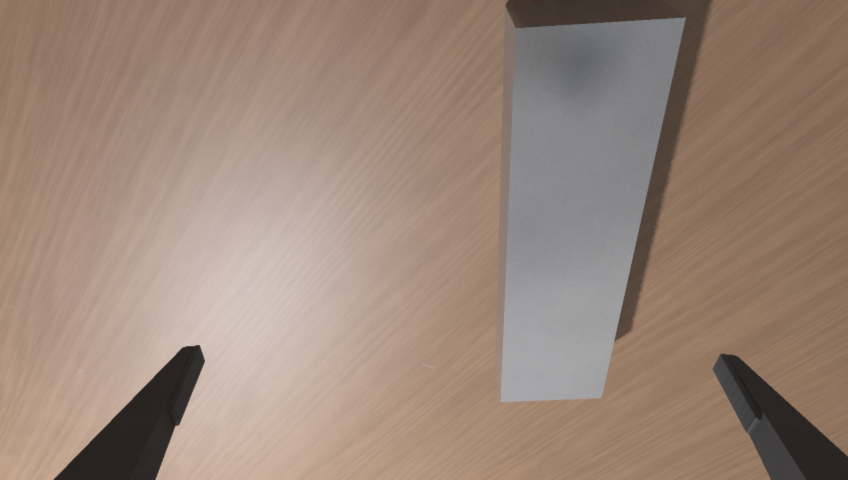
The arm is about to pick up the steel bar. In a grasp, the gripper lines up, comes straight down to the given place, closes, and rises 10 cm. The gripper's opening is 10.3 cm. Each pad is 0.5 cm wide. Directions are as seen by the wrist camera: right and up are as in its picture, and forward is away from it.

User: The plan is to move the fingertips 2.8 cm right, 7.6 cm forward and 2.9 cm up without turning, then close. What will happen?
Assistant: It's held firmly, and lifts cleanly.

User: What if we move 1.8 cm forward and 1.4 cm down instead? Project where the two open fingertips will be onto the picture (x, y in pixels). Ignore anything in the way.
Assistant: (234, 395) and (674, 401)

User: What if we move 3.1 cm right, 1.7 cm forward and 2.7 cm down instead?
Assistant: (368, 454) and (809, 459)

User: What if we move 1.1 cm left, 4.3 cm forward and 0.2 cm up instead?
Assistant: (225, 314) and (594, 321)
